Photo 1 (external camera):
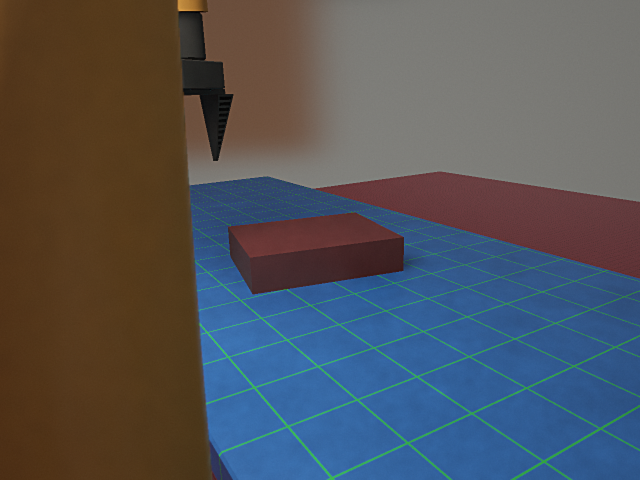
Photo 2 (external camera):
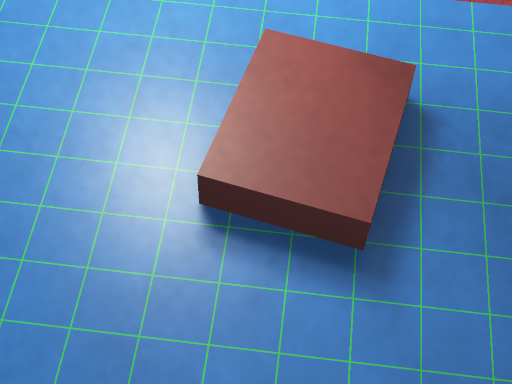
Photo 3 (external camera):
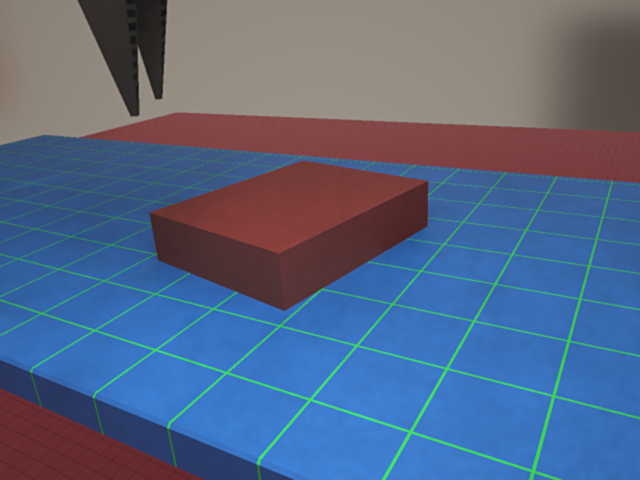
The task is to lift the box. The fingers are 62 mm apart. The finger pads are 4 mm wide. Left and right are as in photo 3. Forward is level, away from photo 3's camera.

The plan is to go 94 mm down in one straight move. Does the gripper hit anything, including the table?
No.
